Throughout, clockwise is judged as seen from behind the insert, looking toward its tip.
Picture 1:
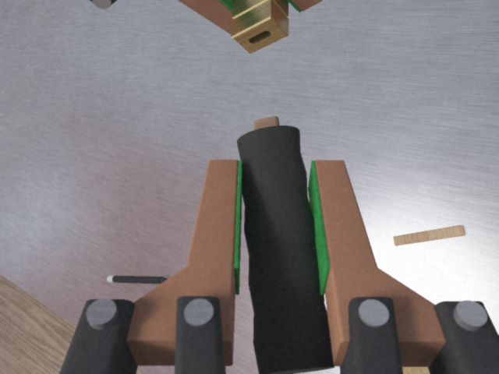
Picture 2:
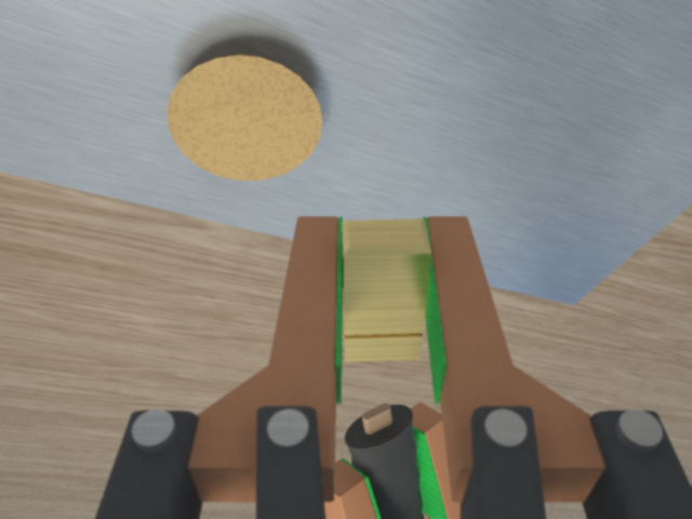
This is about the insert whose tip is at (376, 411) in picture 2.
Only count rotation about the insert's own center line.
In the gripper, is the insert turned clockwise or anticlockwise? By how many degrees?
13° anticlockwise
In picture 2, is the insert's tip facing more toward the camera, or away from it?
toward
